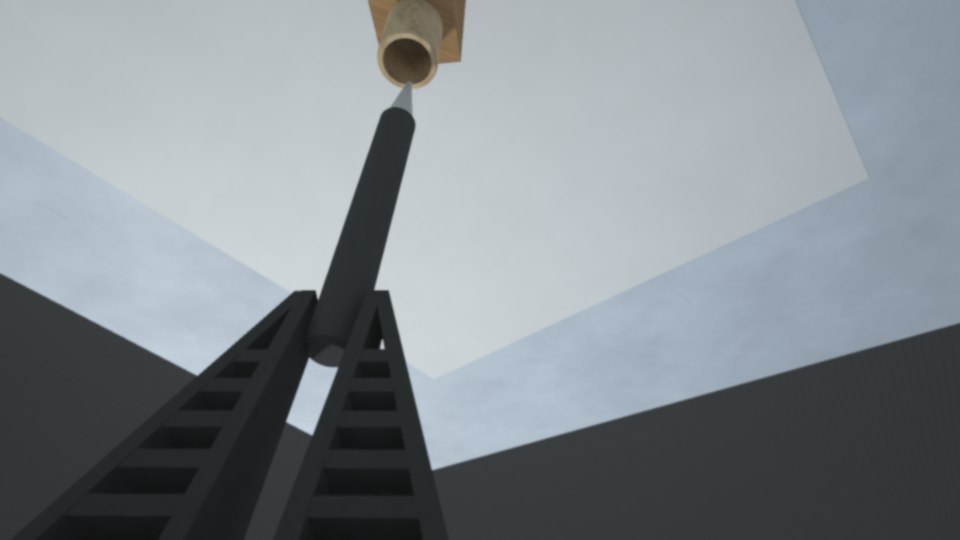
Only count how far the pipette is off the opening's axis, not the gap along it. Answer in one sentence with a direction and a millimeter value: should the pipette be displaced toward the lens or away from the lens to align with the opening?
It should be displaced 5.9 mm toward the lens.

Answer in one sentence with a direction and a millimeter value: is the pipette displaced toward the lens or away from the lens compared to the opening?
It is displaced 5.9 mm away from the lens.

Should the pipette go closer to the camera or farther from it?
Closer

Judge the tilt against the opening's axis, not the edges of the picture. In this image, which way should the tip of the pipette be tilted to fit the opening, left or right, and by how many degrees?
Left, 3 degrees

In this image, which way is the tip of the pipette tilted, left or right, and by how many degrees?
Right, 3 degrees

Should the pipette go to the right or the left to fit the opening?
It should go to the left.

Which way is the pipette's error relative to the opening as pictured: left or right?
Right

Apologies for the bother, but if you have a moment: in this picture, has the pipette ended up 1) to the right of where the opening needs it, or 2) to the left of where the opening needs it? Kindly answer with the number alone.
1
